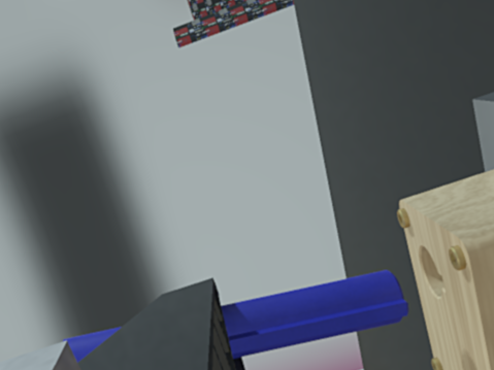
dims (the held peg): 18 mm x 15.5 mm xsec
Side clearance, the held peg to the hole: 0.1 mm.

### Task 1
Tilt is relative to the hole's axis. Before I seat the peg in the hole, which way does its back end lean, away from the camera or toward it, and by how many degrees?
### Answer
Toward the camera, by 10 degrees.
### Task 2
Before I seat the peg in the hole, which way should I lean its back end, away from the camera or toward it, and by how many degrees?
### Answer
Away from the camera, by 10 degrees.
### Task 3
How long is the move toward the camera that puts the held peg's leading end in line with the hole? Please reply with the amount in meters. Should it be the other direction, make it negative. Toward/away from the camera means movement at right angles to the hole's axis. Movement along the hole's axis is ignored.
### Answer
-0.007
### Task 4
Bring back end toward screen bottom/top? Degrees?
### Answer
Toward screen bottom, 5°
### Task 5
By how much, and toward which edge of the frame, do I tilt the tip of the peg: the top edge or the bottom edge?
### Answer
5° toward the top edge
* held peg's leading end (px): (394, 295)
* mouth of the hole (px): (429, 272)
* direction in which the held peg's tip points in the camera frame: [0.98, -0.21, 0.05]
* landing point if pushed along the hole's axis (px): (439, 281)
